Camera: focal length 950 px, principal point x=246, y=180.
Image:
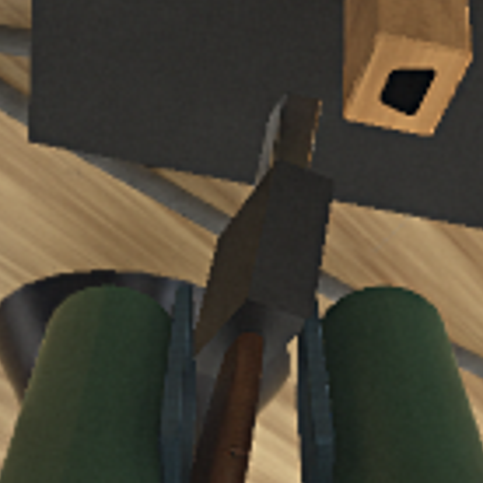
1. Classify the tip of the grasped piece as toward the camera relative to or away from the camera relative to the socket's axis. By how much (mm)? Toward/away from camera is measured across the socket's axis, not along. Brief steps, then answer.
Tip at x=293, y=110, socket at x=405, y=89
Gap along the axis ≈ 2.6 mm
Pushed straight in, it lands at x=295, y=91
Its miss has a component of 2.7 px away from the camera
Scale that way ≈ 7.2 px/mm
Offset = 2.7 / 7.2 = 0.4 mm
Answer: away, 0.4 mm
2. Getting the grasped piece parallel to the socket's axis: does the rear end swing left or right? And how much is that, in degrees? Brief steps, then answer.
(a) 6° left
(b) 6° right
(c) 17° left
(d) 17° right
Tip at x=293, y=110
30 mm back along its center line: x=235, y=389
If it were straight, that would be at x=274, y=386
The difference has a component of 40.0 px left
At about 12.62 px/mm, that's 40.0 / 12.62 = 3.2 mm
Its rear end leans asin(3.2 / 30) = 6° that way, so its tip points right
Answer: b
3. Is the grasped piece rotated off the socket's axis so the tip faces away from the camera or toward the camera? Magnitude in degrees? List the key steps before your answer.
If it were straight, the grasped piece would be seen about 46° from end-on
It's seen about 49° from end-on
Its rear end leans 49 - 46 = 3° away from the camera, so its tip points toward the camera
Answer: toward, 3°
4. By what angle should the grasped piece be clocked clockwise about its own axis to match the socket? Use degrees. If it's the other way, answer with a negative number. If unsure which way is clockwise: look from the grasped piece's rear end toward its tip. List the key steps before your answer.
Across its tip, its midline runs from x=277, y=103 to x=310, y=117
Matched to the socket, that would run from x=276, y=105 to x=311, y=115
So it's rolled about 11° clockwise
Answer: -11
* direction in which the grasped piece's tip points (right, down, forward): [0.18, -0.78, 0.59]
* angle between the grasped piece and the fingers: 29°
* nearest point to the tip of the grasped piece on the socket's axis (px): x=406, y=108
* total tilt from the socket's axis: 7°
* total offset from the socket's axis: 10.9 mm
